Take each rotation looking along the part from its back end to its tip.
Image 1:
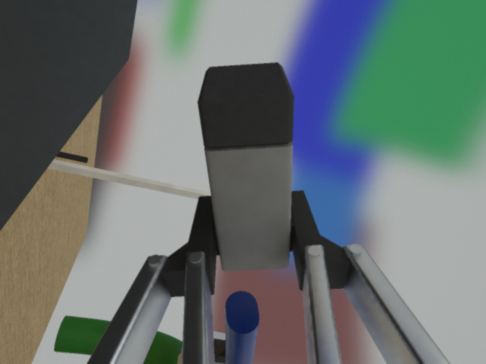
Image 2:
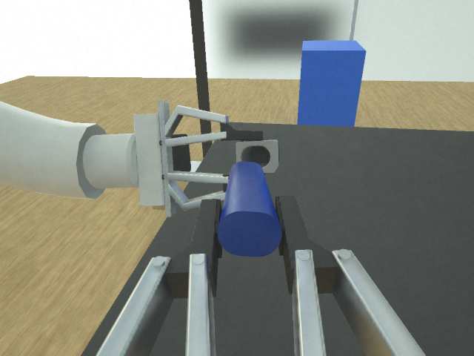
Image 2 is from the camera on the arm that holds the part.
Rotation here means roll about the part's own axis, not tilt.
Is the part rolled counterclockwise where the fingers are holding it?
no
